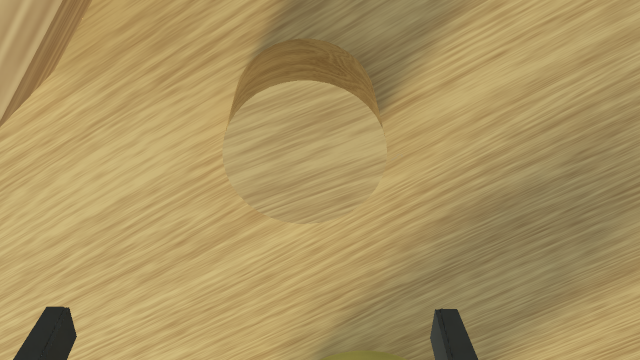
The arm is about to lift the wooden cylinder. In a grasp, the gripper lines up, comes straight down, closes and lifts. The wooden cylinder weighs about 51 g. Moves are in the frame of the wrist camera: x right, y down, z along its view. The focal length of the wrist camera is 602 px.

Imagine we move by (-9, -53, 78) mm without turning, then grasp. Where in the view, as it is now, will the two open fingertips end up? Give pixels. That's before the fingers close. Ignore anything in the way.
(138, 120) and (366, 123)

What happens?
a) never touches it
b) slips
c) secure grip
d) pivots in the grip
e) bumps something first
e
